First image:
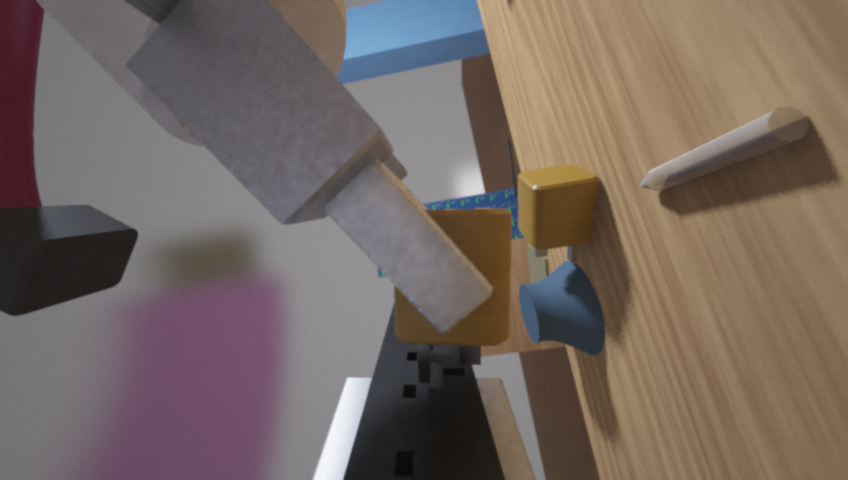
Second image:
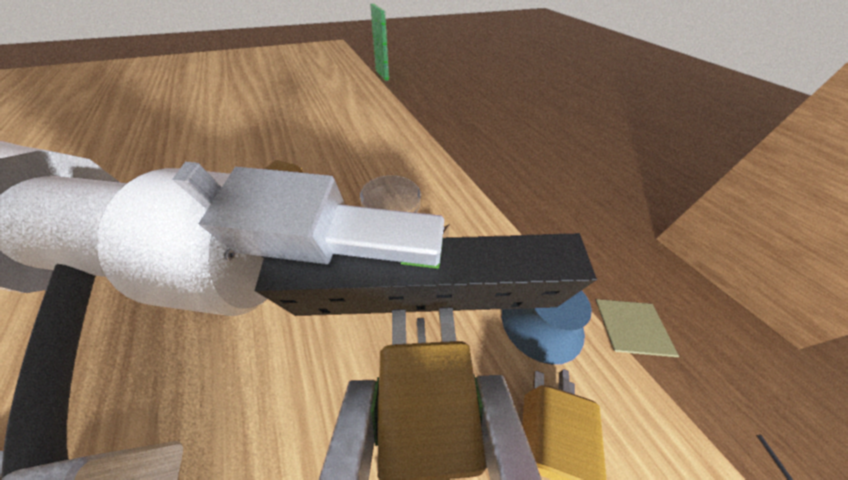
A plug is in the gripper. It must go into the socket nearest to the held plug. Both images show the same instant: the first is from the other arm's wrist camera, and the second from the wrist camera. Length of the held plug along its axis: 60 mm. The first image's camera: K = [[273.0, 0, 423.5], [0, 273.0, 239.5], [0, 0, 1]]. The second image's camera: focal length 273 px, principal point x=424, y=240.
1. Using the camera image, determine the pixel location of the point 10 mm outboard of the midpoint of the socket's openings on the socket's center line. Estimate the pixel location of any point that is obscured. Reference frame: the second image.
x=421, y=324

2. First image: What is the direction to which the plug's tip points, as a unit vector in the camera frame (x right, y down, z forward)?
[0.02, 0.99, 0.11]

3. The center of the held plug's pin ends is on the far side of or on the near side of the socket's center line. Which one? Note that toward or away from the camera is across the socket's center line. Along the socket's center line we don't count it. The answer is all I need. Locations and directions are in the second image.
Far side

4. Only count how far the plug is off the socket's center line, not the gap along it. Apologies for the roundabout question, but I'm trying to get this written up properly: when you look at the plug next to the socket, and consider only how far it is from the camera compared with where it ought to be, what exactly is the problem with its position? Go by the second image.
It's too far from the camera

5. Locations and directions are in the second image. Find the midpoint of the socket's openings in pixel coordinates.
x=420, y=303

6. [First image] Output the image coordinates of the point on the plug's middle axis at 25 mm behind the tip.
x=450, y=301

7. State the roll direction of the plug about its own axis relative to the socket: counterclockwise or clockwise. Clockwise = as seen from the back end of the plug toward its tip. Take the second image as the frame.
Clockwise

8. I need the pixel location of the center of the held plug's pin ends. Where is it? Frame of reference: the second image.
x=421, y=315

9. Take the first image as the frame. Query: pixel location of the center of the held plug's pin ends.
x=450, y=362

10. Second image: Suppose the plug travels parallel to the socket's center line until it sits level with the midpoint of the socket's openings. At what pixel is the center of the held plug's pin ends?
x=420, y=307

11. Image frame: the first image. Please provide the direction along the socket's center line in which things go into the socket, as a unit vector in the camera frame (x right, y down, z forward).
[0.00, 0.99, 0.15]

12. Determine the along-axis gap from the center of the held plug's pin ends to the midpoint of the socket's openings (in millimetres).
4.1

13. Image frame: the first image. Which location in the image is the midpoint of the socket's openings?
x=434, y=371

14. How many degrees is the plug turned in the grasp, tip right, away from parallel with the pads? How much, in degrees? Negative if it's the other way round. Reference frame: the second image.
-2

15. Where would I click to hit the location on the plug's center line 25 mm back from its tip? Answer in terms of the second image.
x=424, y=370

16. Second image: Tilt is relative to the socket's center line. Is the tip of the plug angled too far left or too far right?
Too far left

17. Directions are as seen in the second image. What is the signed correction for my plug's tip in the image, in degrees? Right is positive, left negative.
2°

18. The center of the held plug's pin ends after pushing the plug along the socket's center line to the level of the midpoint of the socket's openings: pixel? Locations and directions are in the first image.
x=450, y=371

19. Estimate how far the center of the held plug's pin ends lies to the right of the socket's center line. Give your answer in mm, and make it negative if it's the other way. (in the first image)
6.3

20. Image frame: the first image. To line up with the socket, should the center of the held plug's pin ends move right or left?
Left
